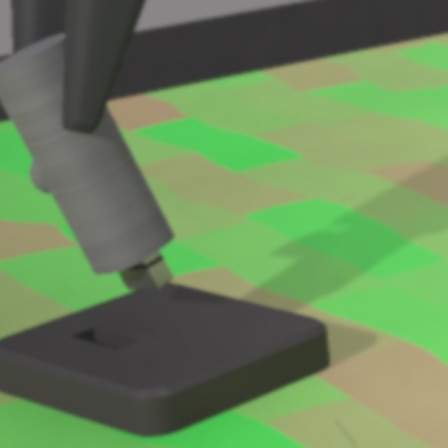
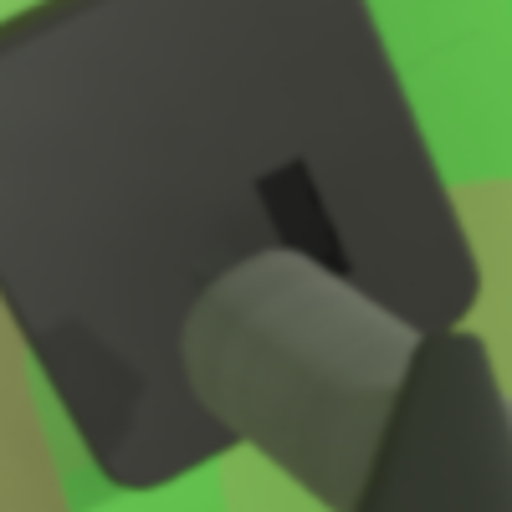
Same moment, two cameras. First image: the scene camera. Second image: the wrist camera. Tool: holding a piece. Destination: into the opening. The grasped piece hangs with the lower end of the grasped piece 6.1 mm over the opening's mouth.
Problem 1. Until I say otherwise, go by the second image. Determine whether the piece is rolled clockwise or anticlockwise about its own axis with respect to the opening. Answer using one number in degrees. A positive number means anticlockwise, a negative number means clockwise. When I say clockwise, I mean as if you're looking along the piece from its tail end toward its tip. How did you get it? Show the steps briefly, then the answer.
Across its tip, its midline runs from [202, 313] to [233, 295]
Matched to the opening, that would run from [202, 315] to [232, 293]
So it's rolled about 6° clockwise
So: -6
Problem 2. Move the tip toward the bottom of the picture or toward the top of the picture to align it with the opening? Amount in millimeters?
Up, 3.7 mm
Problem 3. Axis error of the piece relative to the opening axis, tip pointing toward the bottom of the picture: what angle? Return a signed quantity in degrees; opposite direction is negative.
-8
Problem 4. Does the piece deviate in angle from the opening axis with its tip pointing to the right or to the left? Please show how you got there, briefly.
Tip at [217, 304]
20 mm back along its center line: [364, 415]
If it were straight, that would be at [285, 399]
The difference has a component of 84.6 px to the right
At about 13.29 px/mm, that's 84.6 / 13.29 = 6.4 mm
Its tail end leans asin(6.4 / 20) = 19° that way, so its tip points to the left
So: Left
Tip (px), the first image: [150, 284]
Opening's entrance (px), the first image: [105, 338]
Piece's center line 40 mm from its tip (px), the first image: [31, 61]
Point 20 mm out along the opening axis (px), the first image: [88, 217]
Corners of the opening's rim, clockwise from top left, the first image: [69, 336], [93, 327], [141, 340], [117, 349]
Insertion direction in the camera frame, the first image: [0.06, 0.95, 0.32]
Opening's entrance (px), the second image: [304, 227]
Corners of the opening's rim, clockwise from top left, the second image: [252, 181], [301, 155], [354, 271], [307, 296]
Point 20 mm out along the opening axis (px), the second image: [380, 307]
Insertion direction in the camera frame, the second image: [-0.31, -0.37, 0.88]
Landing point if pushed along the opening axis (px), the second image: [200, 279]
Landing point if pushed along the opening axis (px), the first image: [155, 320]
